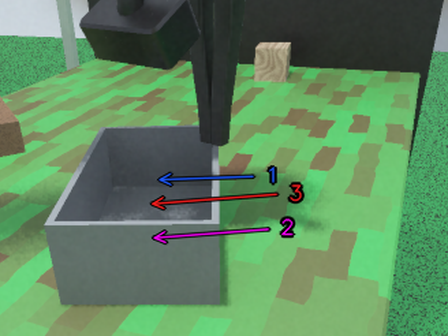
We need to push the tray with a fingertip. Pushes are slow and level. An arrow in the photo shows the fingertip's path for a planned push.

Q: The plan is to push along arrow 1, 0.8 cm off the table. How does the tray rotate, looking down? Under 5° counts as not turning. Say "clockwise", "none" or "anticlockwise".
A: anticlockwise
